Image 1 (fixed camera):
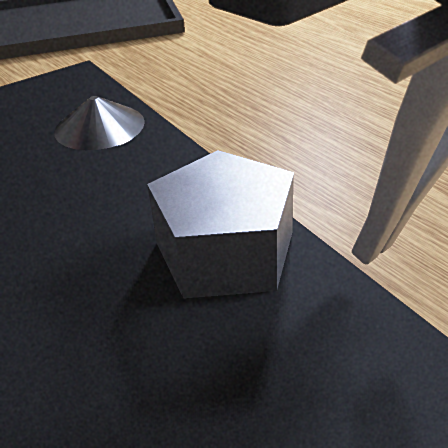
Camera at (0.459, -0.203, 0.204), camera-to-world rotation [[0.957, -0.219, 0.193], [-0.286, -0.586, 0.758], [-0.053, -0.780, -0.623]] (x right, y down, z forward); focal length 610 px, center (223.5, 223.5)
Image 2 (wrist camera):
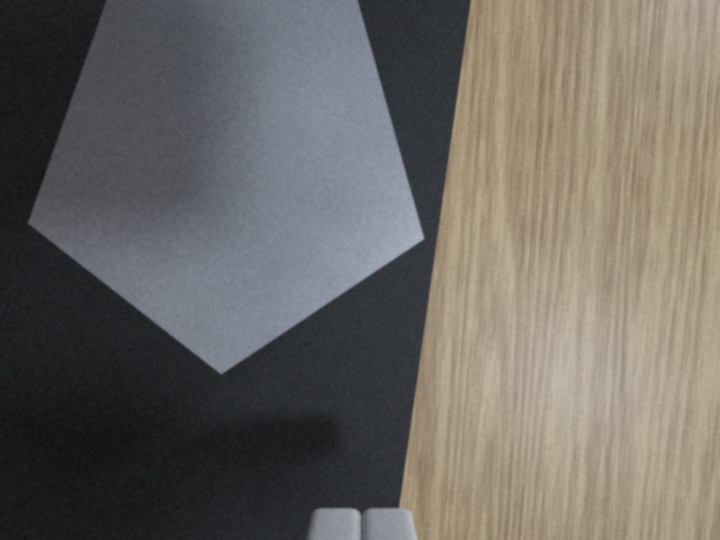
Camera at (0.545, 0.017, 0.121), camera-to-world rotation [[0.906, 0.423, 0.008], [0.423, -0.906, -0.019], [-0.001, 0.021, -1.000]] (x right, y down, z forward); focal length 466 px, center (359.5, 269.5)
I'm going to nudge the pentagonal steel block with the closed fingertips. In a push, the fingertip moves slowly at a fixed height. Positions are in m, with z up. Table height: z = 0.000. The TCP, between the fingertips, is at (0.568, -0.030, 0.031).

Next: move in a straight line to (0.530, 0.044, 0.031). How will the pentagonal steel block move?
It slides, and turns counterclockwise by about 40° (seen from above).
